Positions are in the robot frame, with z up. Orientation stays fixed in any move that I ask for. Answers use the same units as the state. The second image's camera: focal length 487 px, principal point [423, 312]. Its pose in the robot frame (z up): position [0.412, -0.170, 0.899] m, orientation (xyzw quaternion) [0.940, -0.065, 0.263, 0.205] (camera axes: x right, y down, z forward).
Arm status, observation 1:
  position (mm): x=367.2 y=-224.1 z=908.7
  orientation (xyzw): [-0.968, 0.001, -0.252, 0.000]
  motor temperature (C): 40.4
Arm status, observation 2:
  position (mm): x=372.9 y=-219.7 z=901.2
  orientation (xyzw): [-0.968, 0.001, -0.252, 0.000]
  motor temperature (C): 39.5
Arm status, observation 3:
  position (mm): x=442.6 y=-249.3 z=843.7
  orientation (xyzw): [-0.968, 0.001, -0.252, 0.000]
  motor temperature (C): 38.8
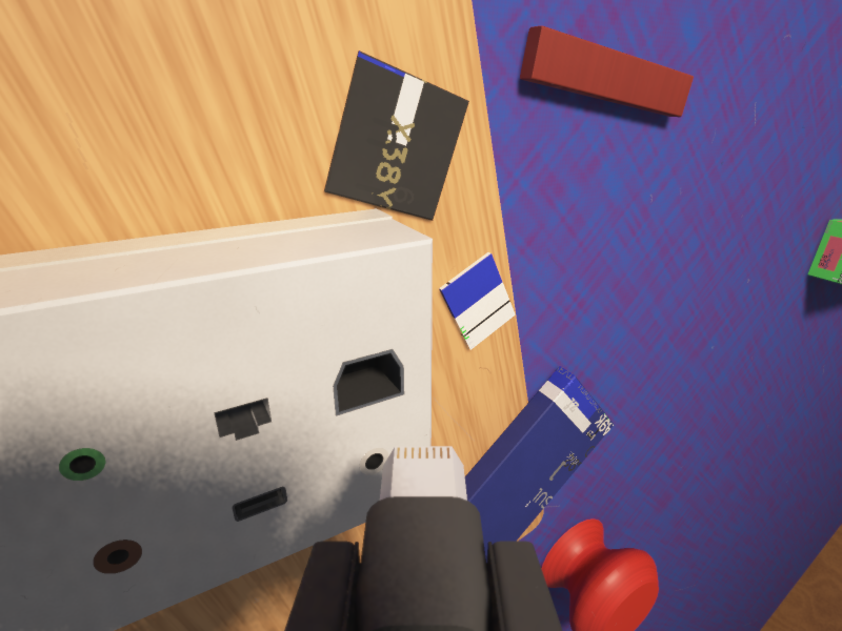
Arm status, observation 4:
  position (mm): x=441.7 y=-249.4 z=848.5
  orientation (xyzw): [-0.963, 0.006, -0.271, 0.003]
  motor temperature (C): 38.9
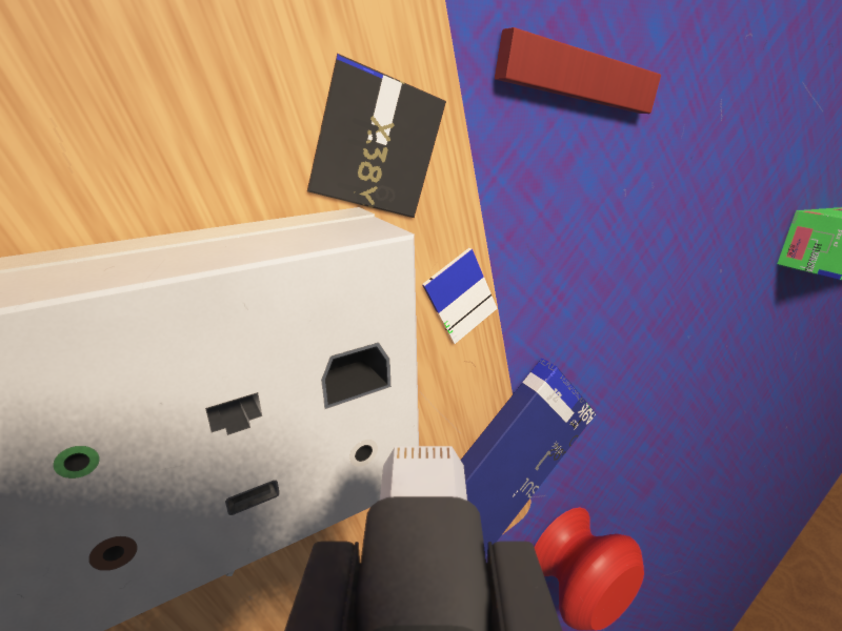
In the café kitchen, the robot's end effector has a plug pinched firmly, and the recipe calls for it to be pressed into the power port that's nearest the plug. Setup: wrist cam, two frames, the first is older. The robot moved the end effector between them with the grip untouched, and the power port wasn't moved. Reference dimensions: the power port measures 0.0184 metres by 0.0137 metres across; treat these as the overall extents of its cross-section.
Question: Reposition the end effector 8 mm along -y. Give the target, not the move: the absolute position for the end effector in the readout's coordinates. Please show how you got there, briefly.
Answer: Now at x=441.7 y=-249.4 z=848.5
Move by x=0.0 y=-8.0 z=0.0
x: 441.7 + 0.0 = 441.7
y: -249.4 - 8.0 = -257.4
z: 848.5 + 0.0 = 848.5
Answer: x=441.7 y=-257.4 z=848.5

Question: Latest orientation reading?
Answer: [-0.963, 0.006, -0.271, 0.003]
